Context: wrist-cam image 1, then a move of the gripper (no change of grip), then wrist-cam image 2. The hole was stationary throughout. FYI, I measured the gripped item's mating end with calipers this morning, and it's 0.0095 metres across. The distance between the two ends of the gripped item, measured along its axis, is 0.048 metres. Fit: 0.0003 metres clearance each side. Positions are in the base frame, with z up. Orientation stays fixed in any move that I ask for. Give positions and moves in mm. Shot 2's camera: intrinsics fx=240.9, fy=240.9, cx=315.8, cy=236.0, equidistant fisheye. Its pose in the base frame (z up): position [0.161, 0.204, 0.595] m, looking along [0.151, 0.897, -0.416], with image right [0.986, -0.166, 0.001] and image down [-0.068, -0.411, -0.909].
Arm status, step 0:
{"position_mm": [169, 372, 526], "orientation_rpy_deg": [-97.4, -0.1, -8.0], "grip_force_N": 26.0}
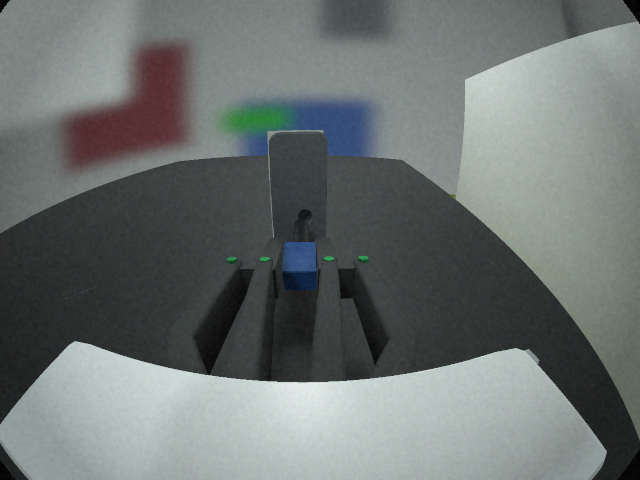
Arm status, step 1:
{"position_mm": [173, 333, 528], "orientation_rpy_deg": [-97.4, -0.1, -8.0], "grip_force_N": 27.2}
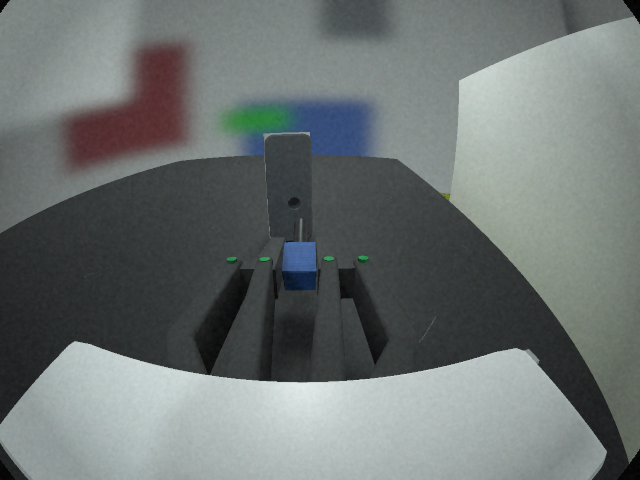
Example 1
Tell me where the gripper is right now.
[173, 333, 528]

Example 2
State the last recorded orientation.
[-97.4, -0.1, -8.0]

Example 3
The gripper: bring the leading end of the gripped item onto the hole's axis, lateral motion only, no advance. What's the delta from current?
[-1, 0, -1]

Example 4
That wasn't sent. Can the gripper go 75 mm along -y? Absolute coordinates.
[173, 258, 528]
